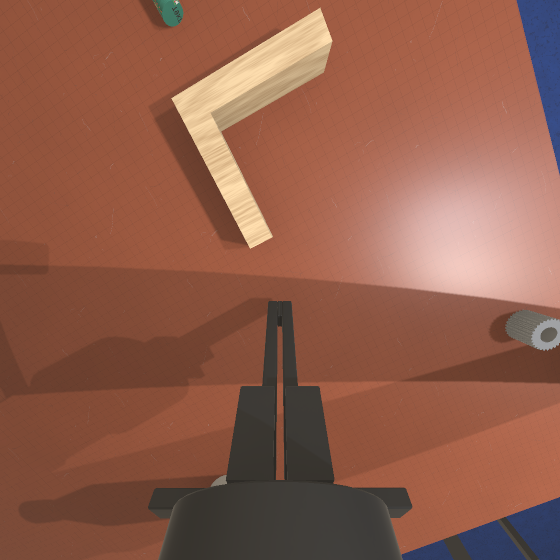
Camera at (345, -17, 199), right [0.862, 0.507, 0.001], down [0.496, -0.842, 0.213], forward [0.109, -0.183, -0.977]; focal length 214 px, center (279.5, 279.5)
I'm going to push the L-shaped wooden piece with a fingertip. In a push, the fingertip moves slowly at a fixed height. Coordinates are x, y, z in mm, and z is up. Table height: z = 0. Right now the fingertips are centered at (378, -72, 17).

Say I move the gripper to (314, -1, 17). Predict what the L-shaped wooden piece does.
It slides along with almost no turn.

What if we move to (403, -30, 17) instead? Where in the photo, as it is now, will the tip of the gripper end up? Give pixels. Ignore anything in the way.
(329, 280)

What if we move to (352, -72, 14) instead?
(254, 291)
